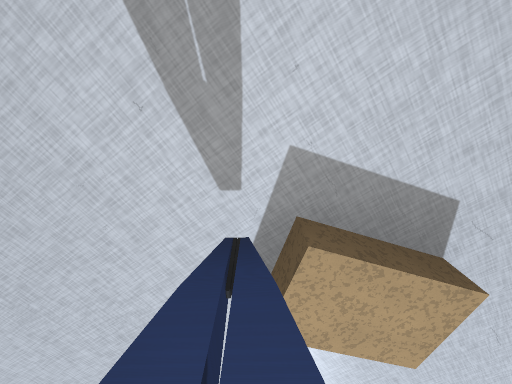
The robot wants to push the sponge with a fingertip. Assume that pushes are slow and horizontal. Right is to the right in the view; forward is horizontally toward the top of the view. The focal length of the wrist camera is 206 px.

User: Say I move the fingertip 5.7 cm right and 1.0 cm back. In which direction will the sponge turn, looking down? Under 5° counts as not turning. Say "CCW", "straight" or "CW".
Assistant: CW

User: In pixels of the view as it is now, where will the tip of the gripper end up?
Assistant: (346, 257)

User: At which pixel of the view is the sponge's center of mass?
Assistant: (358, 295)

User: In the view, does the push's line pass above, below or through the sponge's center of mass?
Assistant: Above it
